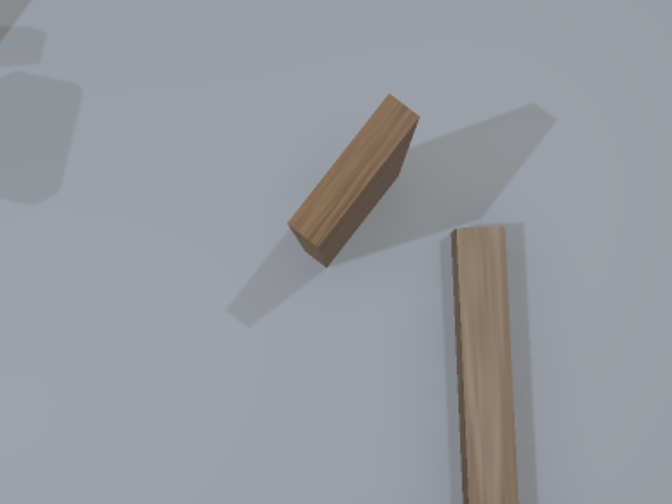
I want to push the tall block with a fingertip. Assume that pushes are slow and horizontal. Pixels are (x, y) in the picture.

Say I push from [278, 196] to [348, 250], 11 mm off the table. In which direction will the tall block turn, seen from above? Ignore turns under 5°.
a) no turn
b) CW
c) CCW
c
